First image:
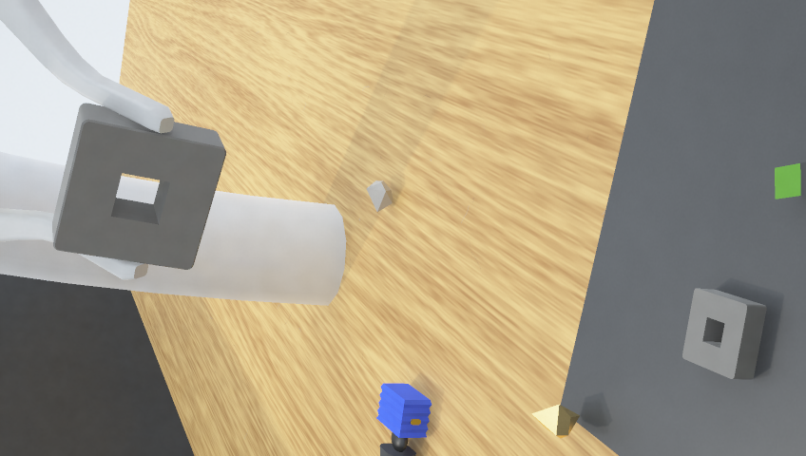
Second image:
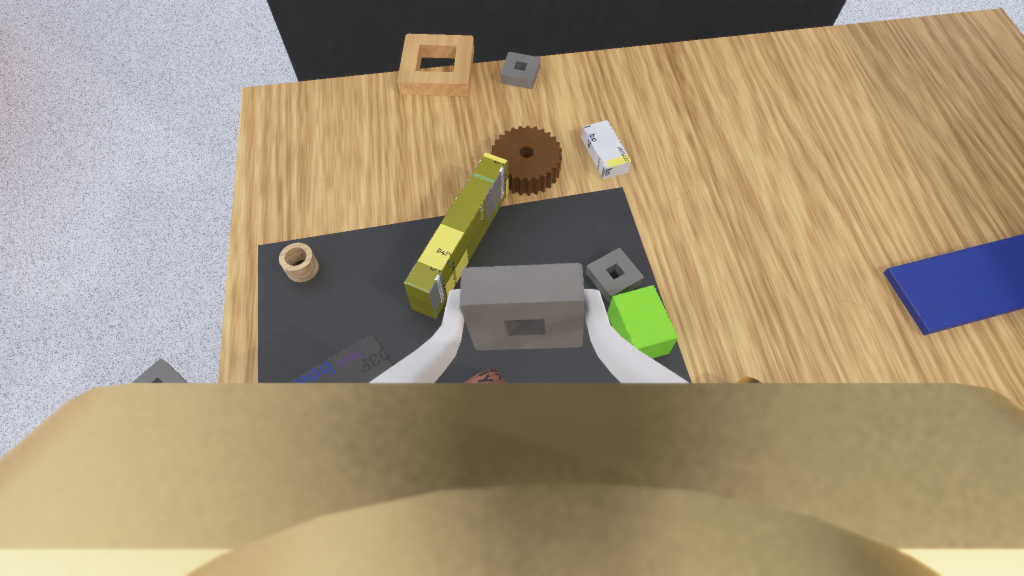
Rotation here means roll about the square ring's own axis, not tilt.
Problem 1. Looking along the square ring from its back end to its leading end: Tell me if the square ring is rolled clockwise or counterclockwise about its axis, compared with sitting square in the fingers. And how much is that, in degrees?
counterclockwise, 5°
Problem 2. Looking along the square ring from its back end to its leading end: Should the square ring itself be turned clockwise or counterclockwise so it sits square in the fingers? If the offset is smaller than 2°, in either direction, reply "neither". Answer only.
clockwise
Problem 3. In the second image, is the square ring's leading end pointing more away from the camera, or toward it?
away
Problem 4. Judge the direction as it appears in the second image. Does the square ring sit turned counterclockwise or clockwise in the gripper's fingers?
counterclockwise
